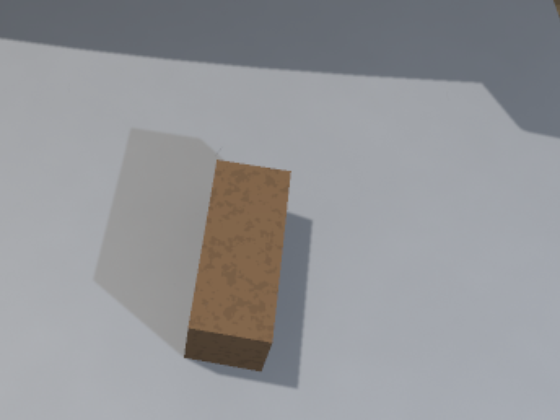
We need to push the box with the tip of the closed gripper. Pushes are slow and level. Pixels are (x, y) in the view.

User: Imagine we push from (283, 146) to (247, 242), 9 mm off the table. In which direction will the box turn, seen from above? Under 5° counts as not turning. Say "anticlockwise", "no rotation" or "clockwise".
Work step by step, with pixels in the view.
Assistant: In the view, it goes mostly down.
The center of mass is at (238, 262). Projected to the push's height, it's at (236, 270).
The push's line passes through the center of mass.
Pushing down, through the center of mass, slides it with almost no turn.
Answer: no rotation
